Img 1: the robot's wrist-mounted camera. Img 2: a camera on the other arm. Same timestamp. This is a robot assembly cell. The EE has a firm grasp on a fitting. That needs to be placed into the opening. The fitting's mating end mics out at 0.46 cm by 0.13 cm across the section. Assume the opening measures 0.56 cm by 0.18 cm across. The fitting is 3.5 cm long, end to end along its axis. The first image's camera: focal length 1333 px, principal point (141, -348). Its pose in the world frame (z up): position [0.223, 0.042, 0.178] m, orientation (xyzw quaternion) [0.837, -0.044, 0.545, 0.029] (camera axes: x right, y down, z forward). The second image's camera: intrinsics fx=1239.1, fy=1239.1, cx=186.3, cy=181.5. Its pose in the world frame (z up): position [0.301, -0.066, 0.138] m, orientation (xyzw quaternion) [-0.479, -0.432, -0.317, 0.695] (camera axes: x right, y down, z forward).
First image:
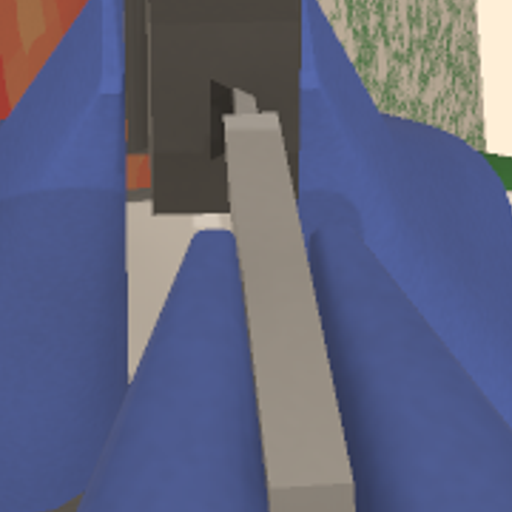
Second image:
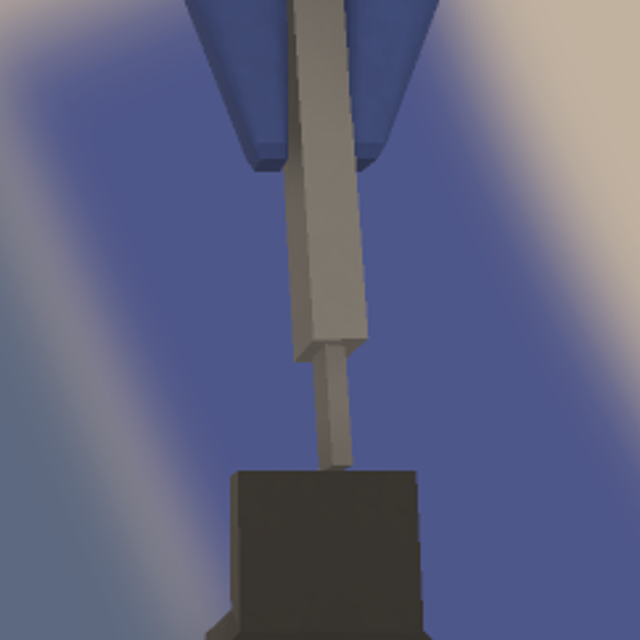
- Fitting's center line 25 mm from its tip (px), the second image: (310, 60)
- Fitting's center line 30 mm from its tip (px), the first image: (302, 486)
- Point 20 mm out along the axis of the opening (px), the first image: (262, 342)
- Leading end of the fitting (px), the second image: (336, 468)
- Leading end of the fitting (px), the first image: (245, 120)
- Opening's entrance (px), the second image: (314, 473)
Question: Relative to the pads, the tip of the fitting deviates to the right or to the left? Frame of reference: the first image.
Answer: Right
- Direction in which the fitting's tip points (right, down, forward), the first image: [0.00, -0.14, 0.99]
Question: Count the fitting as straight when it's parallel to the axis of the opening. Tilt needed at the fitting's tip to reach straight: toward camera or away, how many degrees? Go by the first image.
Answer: Toward, 3°
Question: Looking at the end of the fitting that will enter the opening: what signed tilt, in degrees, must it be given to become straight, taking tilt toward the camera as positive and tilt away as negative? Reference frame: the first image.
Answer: 3°
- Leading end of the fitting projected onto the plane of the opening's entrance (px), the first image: (245, 117)
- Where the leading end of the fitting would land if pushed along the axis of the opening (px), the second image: (336, 473)
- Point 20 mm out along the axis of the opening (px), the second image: (306, 134)
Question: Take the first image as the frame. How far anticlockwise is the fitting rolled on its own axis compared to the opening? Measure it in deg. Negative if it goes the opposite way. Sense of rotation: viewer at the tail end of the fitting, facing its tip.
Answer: 3
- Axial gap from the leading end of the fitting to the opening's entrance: 0.3 mm
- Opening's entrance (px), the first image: (225, 119)
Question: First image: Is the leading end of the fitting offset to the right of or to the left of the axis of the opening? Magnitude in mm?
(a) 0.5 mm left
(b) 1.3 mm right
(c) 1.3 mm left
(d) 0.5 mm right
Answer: b
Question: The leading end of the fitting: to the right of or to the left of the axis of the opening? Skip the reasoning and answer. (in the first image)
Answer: Right
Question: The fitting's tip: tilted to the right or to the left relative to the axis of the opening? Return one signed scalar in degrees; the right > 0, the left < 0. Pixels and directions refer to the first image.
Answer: 1
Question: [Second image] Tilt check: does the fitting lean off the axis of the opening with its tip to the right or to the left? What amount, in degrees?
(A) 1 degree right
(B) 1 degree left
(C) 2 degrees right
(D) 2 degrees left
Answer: C
